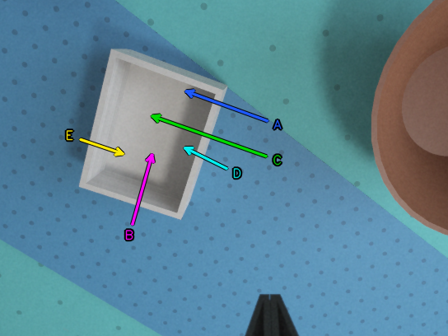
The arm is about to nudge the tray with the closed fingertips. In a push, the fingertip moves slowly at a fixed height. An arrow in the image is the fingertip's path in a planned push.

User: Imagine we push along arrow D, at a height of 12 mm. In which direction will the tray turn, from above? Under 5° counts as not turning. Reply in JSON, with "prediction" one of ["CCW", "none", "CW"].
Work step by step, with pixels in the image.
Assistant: The push goes from [226, 168] to [185, 148].
In the image, it goes mostly left.
The center of mass is at [157, 133].
The push's line passes through the center of mass.
Pushing left, through the center of mass, slides it with almost no turn.
Answer: {"prediction": "none"}
